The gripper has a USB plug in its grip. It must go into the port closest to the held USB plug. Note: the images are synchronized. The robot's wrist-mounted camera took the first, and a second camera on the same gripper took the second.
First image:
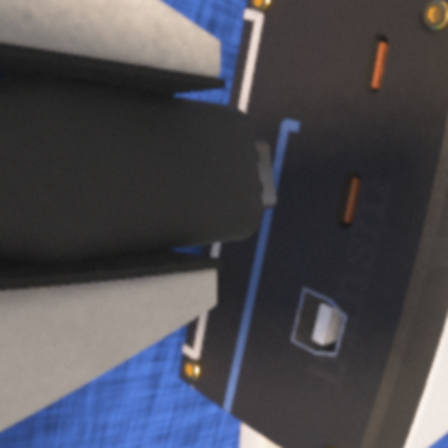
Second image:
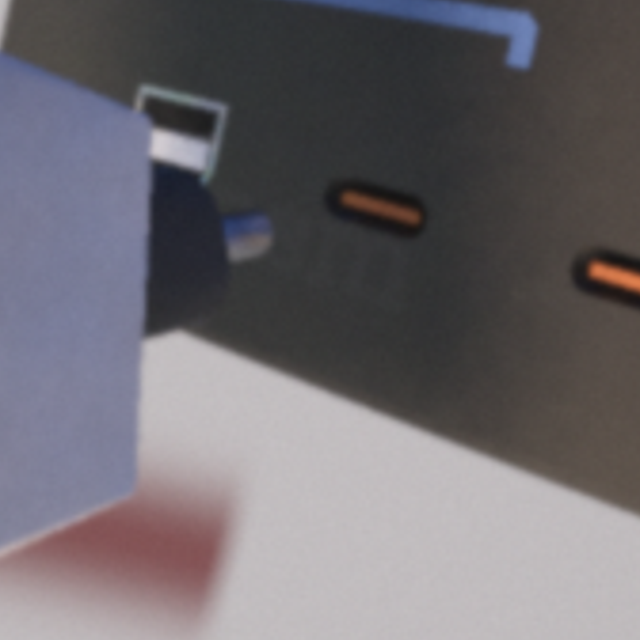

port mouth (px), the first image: [348, 200]
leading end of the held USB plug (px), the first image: [264, 173]
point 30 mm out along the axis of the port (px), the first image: [195, 207]
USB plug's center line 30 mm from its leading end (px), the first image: [56, 169]
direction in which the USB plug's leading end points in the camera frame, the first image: [0.57, 0.09, 0.82]
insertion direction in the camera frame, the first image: [0.70, 0.08, 0.71]
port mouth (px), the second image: [374, 206]
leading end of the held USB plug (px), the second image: [215, 239]
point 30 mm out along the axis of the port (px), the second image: [68, 172]
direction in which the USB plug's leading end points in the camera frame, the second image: [0.69, -0.09, 0.71]
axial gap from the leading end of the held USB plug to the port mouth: 22.2 mm
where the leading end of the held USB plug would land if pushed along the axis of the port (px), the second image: [418, 252]
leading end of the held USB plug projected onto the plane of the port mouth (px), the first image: [366, 174]

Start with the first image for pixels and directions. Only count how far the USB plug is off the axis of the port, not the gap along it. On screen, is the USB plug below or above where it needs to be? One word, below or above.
above

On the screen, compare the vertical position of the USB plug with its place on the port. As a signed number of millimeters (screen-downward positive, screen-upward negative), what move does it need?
+3.6 mm

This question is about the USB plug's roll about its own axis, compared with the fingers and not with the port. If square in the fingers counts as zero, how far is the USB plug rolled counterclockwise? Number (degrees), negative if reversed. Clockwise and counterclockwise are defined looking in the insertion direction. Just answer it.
+10

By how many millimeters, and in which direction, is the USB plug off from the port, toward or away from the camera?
3.3 mm toward the camera

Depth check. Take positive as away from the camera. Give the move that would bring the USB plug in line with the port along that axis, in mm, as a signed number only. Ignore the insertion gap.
+3.3

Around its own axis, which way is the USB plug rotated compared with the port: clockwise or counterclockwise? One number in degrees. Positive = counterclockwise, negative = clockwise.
+23

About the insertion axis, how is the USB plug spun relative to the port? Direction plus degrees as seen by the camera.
CCW 23°

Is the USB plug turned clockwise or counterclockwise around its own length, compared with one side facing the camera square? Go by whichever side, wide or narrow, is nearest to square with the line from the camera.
counterclockwise

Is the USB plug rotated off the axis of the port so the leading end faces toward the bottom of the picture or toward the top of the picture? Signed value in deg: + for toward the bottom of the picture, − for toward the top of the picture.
0

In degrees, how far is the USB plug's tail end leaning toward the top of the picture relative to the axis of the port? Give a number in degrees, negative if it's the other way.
0

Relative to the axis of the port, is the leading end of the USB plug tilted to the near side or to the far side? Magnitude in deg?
far side, 10°

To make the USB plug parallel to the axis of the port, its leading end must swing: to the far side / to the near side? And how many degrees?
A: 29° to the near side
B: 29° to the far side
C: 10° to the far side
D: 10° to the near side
D

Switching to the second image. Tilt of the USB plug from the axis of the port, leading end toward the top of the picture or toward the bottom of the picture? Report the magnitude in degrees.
up, 10°

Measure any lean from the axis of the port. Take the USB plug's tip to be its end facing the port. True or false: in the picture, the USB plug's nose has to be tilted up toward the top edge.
False
